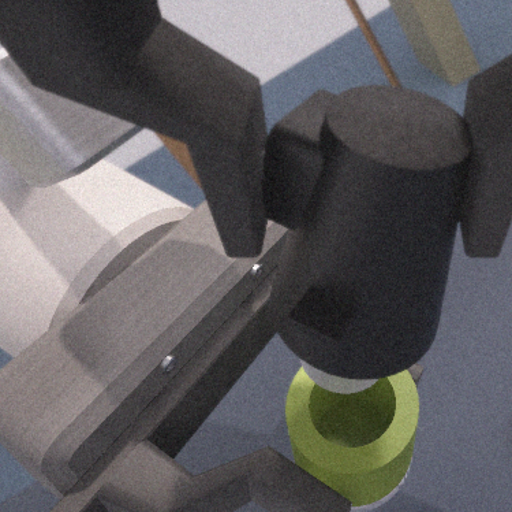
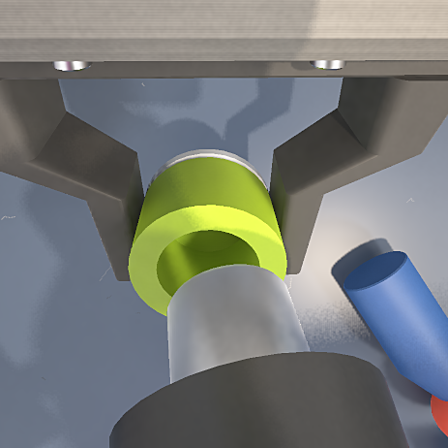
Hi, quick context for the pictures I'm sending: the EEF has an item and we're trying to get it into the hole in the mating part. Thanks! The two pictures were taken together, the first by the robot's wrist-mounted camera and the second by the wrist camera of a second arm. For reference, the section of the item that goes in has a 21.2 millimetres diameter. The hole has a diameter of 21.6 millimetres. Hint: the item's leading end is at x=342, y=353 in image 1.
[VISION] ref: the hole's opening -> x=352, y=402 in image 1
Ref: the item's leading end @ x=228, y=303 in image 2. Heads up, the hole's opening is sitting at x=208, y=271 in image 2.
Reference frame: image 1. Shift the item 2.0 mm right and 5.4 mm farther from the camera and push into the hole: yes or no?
No. That move goes the wrong way. Tilt the item's tail end 10° left, pivoting on its leading end. Move the item 2.0 mm right and 5.4 mm closer to the camera. Then slide it straight in.
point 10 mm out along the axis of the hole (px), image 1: x=352, y=381
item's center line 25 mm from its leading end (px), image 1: x=360, y=285
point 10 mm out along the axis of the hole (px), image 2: x=209, y=308
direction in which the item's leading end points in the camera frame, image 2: [-0.17, -0.64, 0.75]
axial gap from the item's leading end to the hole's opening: 13.2 mm
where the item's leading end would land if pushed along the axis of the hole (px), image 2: x=225, y=254
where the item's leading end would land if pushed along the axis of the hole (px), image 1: x=344, y=382
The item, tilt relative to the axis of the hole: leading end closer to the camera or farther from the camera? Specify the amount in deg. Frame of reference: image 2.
7° closer
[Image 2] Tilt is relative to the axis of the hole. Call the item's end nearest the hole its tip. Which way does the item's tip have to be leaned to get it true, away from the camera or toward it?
Away
